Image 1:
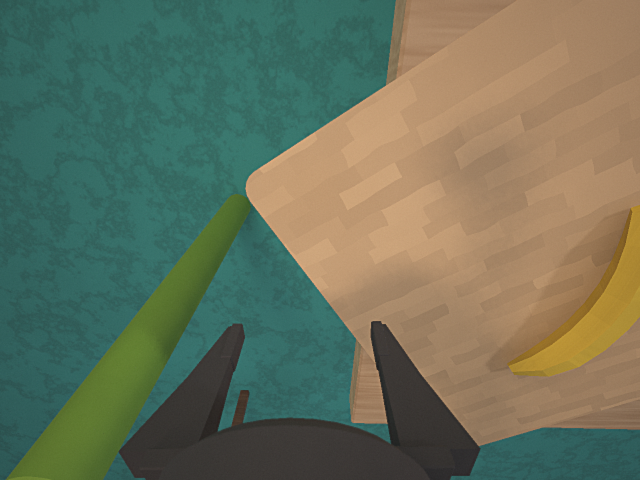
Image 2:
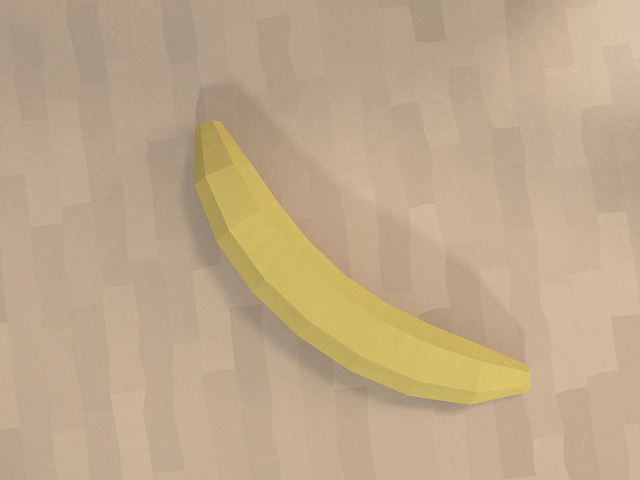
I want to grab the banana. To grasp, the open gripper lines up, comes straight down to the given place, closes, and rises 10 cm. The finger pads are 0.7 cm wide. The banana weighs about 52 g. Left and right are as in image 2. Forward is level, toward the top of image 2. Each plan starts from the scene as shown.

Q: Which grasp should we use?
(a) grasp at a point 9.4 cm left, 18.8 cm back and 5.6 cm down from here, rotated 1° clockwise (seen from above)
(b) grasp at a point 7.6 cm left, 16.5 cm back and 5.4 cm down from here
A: (a)
